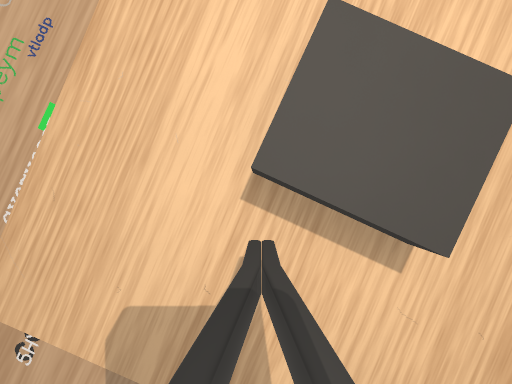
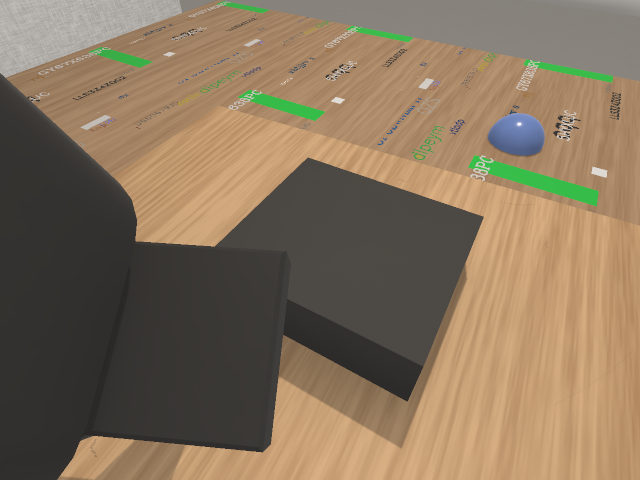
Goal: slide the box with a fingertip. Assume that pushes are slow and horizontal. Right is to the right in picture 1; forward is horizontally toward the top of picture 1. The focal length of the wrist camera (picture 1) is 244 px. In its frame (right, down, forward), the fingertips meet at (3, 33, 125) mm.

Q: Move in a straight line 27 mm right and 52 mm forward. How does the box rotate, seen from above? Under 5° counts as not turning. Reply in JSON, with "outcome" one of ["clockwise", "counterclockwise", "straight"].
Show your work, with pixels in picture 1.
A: The push goes from (261, 255) to (314, 153).
In picture 1, it goes mostly up.
The center of mass is at (373, 134). Projected to the push's height, it's at (381, 129).
The push's line passes left of the center of mass.
Pushing up, left of the center of mass, turns it clockwise.
Answer: {"outcome": "clockwise"}
